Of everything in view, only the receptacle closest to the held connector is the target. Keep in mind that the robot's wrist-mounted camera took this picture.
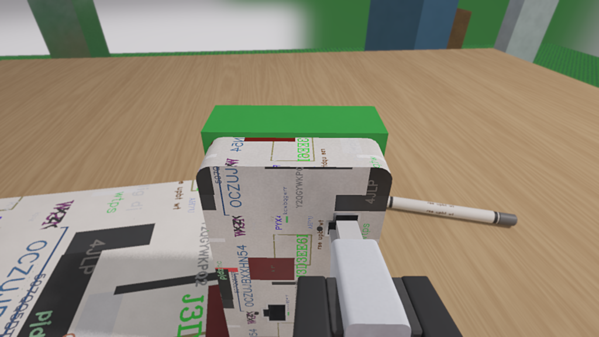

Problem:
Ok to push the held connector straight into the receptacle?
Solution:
No. Swing the held connector's tail end 2° left and 15° to the far side, pivoting on its tip. Shift the held connector 0.7 mm to the near side. Then guide it straight in.
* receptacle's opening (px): (345, 228)
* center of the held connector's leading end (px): (345, 236)
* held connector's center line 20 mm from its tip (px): (355, 275)
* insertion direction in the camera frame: [0.00, -0.57, 0.82]
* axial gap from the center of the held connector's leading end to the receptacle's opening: 2.8 mm
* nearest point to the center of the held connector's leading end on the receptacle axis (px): (346, 234)
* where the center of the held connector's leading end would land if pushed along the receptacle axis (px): (344, 230)
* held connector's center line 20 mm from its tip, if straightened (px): (354, 289)
